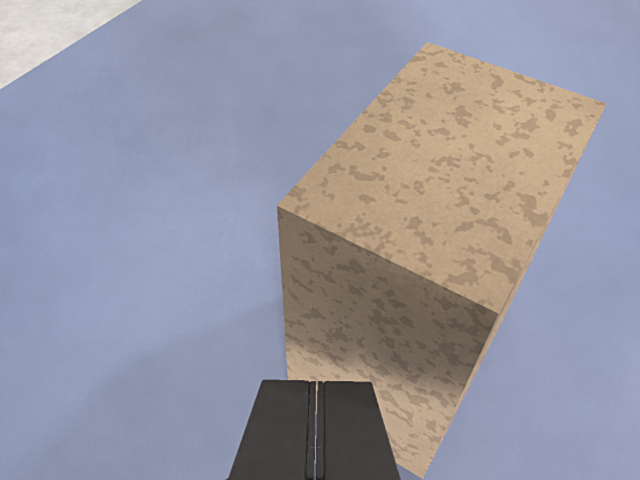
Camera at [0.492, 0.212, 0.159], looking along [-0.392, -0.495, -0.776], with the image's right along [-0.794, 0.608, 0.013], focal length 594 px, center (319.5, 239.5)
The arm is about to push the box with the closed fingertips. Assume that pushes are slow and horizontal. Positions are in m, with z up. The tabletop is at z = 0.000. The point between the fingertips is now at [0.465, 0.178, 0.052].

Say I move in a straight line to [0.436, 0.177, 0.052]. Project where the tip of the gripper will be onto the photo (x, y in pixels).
[425, 335]

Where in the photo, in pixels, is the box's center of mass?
[424, 271]

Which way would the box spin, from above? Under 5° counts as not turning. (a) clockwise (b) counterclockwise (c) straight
b
